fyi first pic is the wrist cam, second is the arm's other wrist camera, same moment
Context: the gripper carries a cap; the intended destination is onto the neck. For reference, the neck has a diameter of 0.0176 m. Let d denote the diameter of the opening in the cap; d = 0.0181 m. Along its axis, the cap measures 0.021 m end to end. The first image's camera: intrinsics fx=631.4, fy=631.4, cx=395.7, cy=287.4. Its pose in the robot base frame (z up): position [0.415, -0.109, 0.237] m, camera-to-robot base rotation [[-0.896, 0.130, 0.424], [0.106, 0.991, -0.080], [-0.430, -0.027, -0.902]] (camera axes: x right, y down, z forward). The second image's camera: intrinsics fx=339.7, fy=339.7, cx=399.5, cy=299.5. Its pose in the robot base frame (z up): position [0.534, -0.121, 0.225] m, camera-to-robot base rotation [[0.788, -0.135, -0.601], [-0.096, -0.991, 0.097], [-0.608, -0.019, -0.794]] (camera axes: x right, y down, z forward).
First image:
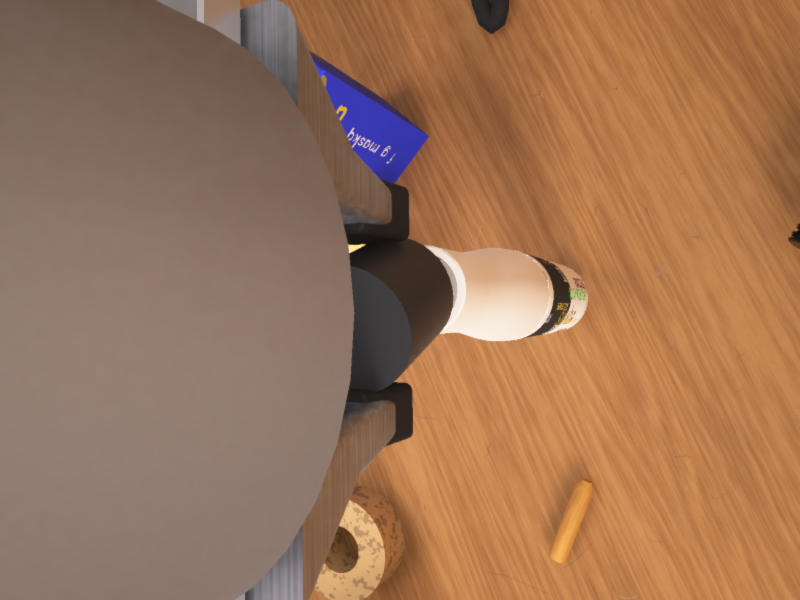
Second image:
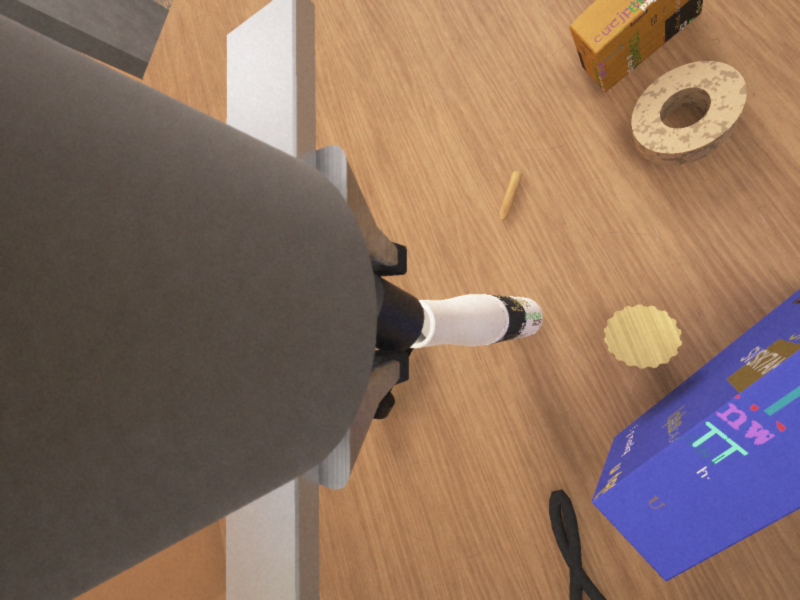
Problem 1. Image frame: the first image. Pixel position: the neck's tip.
(422, 290)
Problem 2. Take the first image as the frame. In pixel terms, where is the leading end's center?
(398, 292)
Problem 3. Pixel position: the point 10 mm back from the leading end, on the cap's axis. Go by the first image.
(376, 309)
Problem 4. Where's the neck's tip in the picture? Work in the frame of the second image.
(413, 323)
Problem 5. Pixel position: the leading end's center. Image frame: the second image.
(399, 323)
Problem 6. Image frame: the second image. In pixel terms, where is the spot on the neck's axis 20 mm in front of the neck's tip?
(377, 326)
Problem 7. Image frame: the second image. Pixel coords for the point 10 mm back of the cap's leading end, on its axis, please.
(379, 314)
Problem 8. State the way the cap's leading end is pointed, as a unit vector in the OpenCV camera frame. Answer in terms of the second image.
[0.61, 0.32, 0.73]
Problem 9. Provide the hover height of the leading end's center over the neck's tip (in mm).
10
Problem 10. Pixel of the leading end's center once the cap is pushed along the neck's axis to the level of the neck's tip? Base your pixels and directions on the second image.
(415, 322)
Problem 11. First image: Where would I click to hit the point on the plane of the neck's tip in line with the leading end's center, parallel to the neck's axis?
(419, 293)
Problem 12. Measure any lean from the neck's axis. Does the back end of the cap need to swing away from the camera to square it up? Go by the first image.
Yes
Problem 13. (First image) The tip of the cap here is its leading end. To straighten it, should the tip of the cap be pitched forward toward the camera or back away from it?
The tip should be pitched forward toward the camera.
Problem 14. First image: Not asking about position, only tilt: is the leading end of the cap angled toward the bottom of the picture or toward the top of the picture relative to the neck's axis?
up
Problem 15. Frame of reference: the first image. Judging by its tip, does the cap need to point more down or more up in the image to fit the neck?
down
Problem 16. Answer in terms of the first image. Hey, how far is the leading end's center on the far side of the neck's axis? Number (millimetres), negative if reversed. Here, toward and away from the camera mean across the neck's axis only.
1
